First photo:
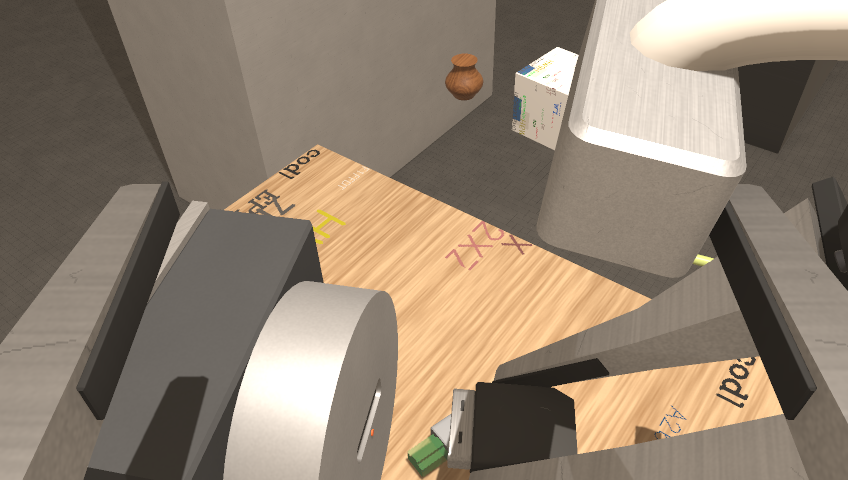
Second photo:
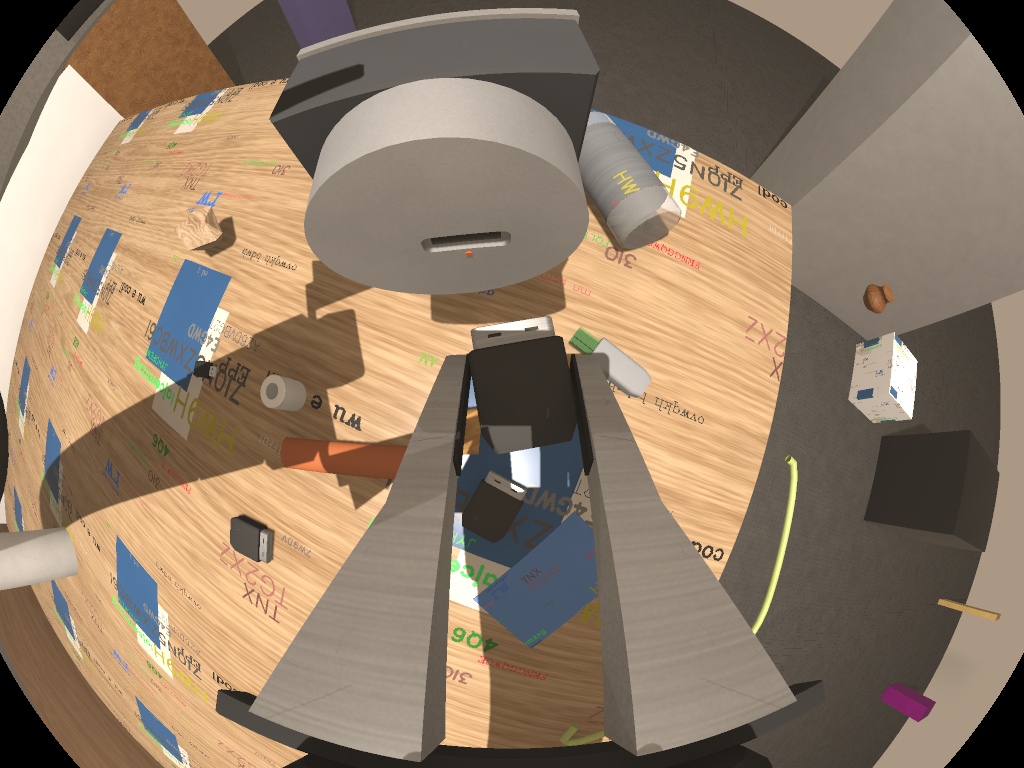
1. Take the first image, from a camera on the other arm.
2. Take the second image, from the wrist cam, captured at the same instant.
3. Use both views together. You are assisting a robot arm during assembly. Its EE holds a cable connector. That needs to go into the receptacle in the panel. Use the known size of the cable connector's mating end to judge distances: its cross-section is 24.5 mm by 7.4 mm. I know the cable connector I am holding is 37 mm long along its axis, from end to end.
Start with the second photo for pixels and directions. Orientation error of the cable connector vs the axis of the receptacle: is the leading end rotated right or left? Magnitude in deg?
left, 6°
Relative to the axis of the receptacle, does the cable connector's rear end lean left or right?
right
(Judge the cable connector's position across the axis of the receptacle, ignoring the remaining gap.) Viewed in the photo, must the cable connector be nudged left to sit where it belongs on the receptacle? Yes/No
Yes
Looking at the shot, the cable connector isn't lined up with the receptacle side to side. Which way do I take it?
Left
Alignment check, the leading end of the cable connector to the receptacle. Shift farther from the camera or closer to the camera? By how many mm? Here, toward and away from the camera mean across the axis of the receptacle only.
closer, 15 mm
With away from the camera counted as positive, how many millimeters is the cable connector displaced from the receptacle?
15 mm
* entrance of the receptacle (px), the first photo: (369, 419)
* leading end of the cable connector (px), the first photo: (450, 426)
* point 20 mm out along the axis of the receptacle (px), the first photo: (440, 431)
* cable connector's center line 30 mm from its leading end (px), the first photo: (551, 434)
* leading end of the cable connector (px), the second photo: (511, 324)
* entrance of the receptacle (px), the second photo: (466, 241)
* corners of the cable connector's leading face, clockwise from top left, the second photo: (469, 328), (552, 314), (549, 322), (472, 335)
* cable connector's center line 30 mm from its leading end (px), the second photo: (529, 424)
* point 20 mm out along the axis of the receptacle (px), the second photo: (468, 307)
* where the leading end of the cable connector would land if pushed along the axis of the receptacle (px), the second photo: (506, 263)
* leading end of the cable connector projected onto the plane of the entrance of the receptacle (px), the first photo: (383, 415)
